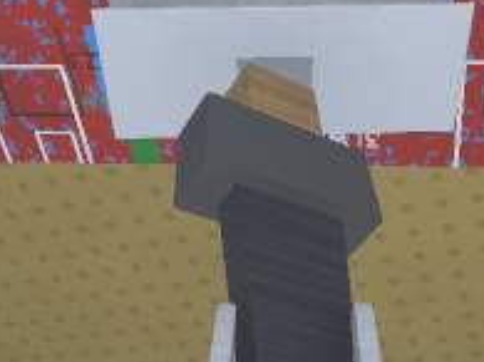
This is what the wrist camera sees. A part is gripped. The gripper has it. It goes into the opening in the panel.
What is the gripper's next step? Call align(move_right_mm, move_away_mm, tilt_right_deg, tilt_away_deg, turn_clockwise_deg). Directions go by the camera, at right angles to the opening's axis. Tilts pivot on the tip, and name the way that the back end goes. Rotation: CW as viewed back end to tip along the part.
align(1.9, 3.3, -4, -5, -32)

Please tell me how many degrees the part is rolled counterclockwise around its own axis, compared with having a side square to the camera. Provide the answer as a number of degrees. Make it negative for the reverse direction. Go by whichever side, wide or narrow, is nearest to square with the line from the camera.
-35.4

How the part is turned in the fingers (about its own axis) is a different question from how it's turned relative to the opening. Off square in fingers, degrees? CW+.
+32.0°

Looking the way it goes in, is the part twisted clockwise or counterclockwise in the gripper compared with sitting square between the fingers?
It's twisted clockwise in the gripper.

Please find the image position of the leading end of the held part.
[268, 91]

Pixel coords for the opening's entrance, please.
[275, 78]

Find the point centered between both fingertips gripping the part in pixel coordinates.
[295, 316]

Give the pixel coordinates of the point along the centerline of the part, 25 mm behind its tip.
[275, 157]

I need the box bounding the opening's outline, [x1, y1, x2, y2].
[237, 57, 312, 97]

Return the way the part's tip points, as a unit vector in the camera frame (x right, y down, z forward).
[-0.10, -0.60, 0.79]

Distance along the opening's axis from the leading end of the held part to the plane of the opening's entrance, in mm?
12 mm

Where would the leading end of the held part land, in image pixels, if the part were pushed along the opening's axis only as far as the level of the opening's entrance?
[268, 68]

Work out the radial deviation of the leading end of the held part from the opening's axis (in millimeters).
4
